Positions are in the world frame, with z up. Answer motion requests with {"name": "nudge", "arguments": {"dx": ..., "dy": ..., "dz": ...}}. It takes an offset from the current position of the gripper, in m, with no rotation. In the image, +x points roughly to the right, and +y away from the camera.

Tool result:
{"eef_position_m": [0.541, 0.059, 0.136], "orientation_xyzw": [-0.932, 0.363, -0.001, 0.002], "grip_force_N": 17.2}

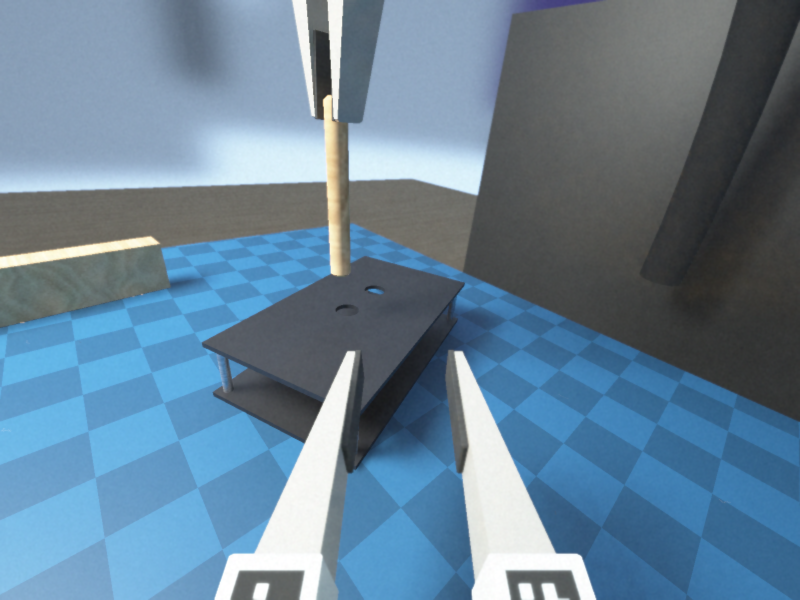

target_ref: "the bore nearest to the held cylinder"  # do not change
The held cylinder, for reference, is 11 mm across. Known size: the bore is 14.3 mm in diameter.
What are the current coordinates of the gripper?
[0.541, 0.059, 0.136]

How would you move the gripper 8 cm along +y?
{"name": "nudge", "arguments": {"dx": 0.000, "dy": 0.080, "dz": 0.000}}

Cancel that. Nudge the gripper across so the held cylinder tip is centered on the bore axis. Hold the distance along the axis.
{"name": "nudge", "arguments": {"dx": 0.003, "dy": 0.004, "dz": 0.000}}
